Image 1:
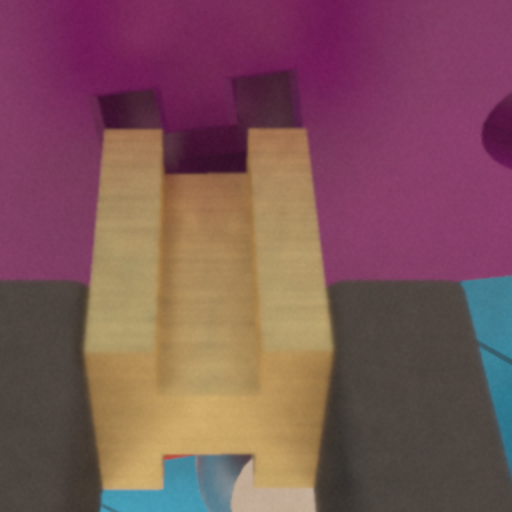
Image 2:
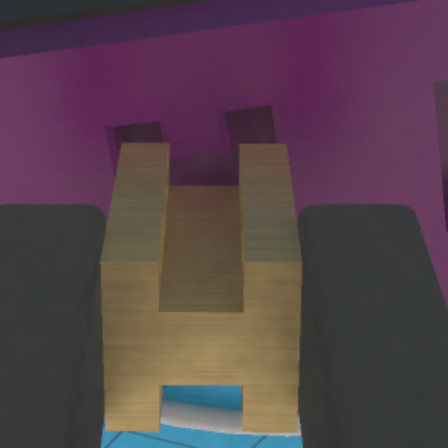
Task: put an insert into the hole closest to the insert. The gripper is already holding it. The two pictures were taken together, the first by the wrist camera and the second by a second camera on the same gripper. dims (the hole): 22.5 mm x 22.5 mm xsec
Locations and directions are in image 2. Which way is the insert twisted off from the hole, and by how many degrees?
Clockwise, 8°
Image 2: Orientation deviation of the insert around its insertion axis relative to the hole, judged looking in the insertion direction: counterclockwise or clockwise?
clockwise
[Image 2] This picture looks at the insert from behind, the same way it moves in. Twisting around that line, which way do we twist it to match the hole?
Counterclockwise.
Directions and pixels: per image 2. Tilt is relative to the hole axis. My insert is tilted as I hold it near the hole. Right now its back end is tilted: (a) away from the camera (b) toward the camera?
b
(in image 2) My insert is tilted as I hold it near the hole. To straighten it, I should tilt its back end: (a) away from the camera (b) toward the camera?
a
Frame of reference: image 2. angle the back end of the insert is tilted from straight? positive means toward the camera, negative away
+2°
